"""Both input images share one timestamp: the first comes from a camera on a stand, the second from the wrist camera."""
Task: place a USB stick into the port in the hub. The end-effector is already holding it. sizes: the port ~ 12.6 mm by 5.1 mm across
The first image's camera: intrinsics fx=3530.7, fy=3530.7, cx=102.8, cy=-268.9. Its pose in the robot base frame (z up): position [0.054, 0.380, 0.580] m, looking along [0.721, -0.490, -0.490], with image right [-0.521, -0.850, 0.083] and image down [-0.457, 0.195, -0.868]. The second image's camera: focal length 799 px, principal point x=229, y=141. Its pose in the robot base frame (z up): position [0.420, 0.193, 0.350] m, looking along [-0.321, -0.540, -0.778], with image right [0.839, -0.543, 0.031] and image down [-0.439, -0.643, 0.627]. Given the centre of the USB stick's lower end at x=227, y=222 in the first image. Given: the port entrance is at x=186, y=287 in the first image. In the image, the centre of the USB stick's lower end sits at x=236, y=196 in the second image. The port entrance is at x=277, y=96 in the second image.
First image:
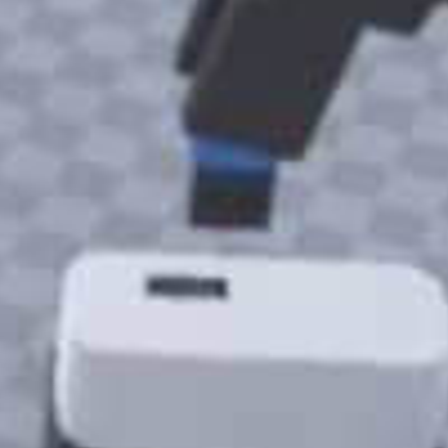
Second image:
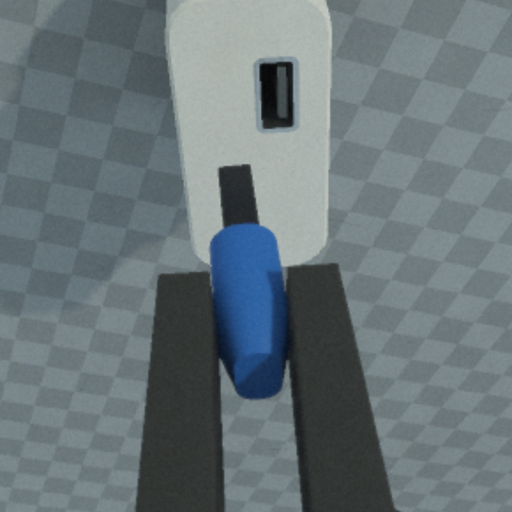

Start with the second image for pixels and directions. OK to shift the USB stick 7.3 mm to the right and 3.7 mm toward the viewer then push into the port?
No. Swing the USB stick's tail end 3° to the left, pivoting on its tip. Then make that move, and push it straight in.

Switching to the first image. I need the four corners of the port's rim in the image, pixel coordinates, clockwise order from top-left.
x=144, y=274, x=227, y=278, x=229, y=299, x=145, y=296

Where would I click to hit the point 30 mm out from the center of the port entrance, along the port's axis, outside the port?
x=206, y=124

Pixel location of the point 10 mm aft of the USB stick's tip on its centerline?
x=234, y=165

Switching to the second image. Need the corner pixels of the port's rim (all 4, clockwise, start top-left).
x=259, y=63, x=292, y=60, x=293, y=127, x=262, y=129

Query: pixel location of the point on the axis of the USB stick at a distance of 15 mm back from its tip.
x=246, y=277

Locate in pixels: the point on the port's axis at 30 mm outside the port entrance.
x=295, y=235

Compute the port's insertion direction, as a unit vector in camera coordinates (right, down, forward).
[-0.03, -0.63, 0.78]

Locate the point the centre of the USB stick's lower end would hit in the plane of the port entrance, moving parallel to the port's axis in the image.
x=232, y=119

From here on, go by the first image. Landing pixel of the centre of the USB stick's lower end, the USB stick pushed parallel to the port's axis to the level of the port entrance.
x=215, y=319
